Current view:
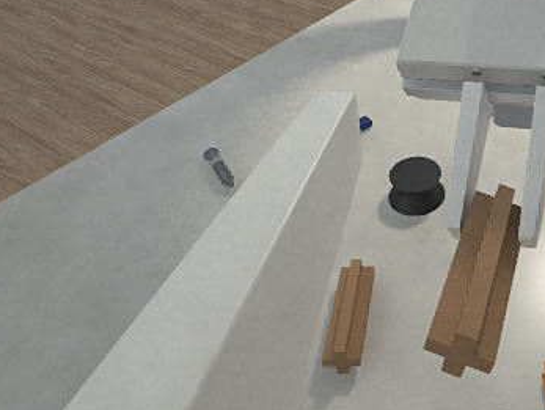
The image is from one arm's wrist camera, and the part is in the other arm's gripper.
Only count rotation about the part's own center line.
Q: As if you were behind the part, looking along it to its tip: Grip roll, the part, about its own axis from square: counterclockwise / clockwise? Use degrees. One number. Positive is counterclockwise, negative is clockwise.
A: 19
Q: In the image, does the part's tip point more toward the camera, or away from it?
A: toward
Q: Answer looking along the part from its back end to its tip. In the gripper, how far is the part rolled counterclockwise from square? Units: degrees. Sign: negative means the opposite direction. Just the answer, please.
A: 19
